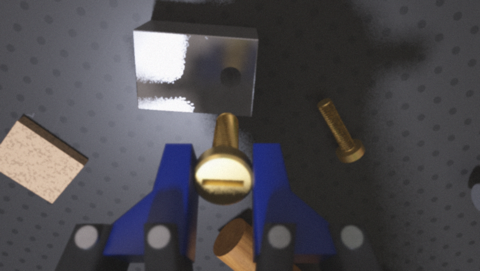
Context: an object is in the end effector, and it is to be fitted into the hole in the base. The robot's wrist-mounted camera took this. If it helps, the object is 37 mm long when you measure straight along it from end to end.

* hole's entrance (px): (230, 77)
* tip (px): (227, 122)
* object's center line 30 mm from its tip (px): (224, 168)
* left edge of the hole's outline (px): (220, 76)
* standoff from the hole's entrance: 37 mm
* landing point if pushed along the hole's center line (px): (230, 88)
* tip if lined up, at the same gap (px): (227, 109)
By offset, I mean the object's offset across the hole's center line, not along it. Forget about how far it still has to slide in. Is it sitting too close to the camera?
No
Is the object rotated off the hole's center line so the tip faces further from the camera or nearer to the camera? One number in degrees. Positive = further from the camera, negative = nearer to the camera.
0
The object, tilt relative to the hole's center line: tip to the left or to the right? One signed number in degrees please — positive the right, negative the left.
-1
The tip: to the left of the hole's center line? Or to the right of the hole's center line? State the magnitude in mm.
right, 1 mm
